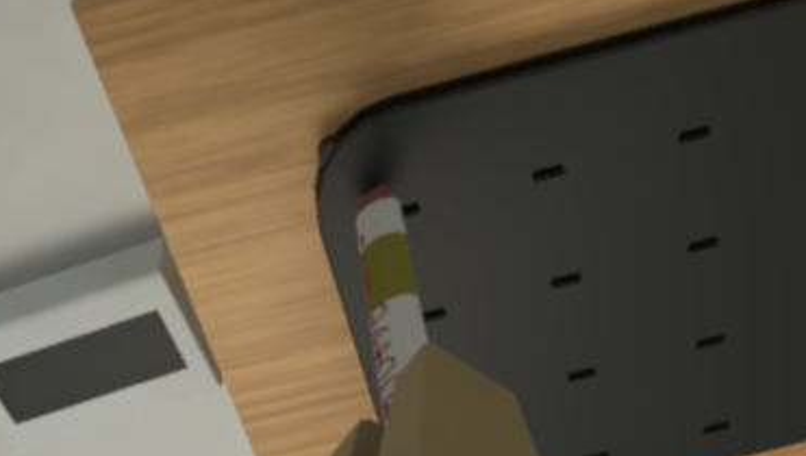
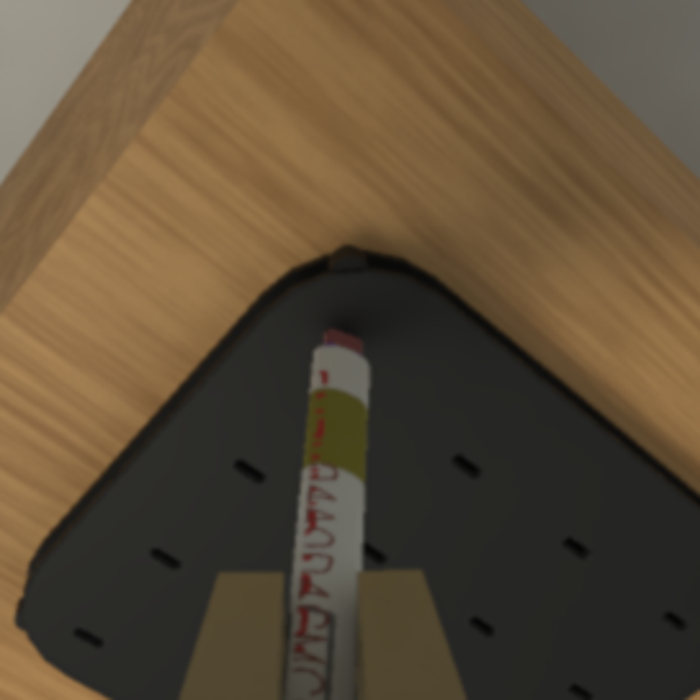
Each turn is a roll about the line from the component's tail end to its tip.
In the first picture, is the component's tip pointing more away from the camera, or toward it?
Away
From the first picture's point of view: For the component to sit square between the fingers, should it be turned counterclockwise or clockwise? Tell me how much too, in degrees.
Counterclockwise, 23 degrees
